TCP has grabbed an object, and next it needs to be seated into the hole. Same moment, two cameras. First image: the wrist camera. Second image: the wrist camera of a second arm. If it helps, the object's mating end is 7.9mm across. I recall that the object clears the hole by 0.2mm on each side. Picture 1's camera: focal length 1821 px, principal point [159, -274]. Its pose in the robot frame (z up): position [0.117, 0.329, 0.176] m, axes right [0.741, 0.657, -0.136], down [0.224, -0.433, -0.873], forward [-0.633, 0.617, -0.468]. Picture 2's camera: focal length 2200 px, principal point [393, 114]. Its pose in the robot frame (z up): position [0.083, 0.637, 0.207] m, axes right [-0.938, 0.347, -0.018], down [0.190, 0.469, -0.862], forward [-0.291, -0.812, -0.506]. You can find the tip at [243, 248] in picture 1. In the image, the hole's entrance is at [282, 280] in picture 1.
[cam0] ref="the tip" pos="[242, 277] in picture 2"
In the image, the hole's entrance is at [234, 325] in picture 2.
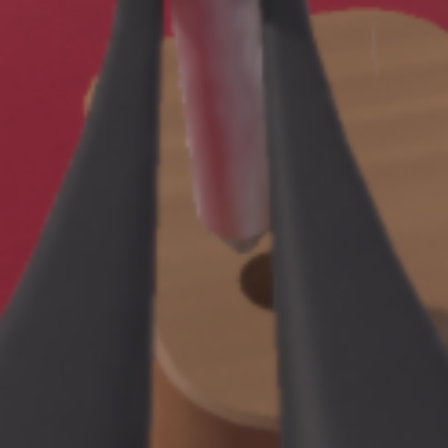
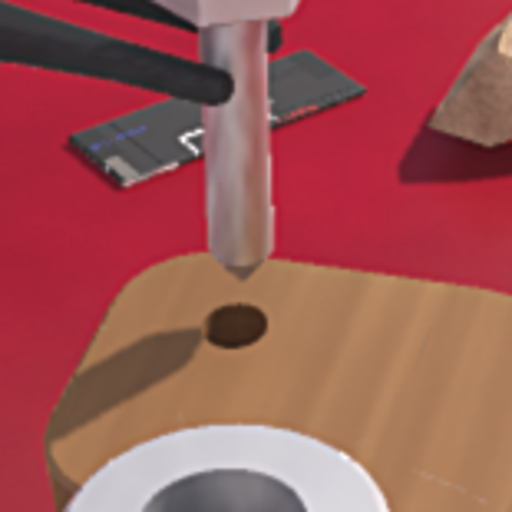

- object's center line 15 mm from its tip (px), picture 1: [229, 119]
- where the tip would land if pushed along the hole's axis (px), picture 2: [245, 305]
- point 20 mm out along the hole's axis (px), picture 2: [219, 200]
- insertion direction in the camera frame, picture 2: [0.05, 0.80, 0.60]
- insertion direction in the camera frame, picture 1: [0.02, 0.89, 0.45]
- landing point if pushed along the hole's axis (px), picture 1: [243, 286]
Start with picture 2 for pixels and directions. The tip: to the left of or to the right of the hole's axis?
right
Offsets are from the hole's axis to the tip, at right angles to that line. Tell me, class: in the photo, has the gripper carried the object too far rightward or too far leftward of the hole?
It has carried it too far rightward.
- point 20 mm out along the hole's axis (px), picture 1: [284, 111]
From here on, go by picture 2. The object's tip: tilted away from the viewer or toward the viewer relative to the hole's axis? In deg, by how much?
4° toward
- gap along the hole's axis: 4.7 mm
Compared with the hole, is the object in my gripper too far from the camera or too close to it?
It's too far from the camera.
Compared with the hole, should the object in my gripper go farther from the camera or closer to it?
It should go closer to the camera.
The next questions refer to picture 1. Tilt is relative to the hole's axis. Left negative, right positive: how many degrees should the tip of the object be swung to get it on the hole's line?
-5°
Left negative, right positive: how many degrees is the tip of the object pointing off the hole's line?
5°
